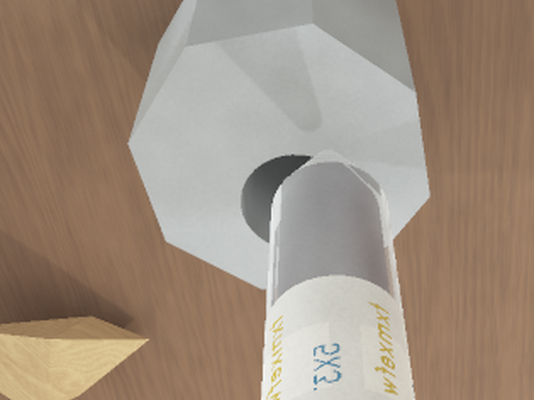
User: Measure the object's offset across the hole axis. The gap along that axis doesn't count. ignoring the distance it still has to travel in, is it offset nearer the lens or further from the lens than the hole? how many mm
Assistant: nearer the lens, 15.9 mm
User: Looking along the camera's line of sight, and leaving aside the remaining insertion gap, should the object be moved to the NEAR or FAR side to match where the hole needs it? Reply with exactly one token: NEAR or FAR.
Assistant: FAR
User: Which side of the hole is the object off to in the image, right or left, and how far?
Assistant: Right, 8.3 mm
